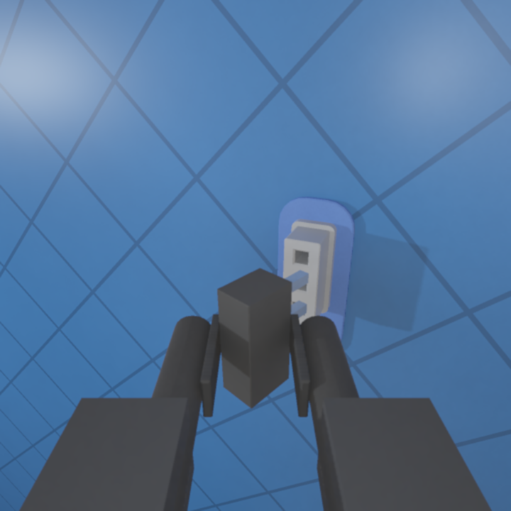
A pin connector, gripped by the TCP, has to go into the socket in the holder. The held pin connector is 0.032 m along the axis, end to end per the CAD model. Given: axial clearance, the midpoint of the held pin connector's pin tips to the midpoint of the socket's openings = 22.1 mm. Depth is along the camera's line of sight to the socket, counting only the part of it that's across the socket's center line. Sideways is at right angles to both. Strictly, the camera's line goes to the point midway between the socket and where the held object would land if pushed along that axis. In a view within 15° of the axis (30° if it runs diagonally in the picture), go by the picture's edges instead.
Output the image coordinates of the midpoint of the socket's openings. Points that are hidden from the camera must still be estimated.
(299, 284)
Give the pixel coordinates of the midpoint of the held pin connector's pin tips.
(302, 306)
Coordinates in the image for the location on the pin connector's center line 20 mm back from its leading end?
(263, 332)
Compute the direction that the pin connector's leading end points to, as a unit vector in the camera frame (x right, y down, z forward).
[0.70, -0.32, 0.64]
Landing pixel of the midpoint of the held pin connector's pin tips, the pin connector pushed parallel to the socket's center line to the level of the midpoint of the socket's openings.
(319, 278)
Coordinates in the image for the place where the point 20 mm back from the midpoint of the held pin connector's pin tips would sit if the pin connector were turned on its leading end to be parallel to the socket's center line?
(283, 339)
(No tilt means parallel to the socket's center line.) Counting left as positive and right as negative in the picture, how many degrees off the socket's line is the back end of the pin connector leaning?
18.4°
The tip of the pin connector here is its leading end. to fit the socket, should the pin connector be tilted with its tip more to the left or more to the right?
left
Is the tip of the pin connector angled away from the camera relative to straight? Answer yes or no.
no
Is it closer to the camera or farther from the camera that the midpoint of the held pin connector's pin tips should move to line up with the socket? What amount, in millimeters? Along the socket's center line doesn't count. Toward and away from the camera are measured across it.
7 mm farther
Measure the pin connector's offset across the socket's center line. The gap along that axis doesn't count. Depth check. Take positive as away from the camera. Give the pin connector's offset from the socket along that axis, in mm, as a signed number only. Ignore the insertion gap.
-7
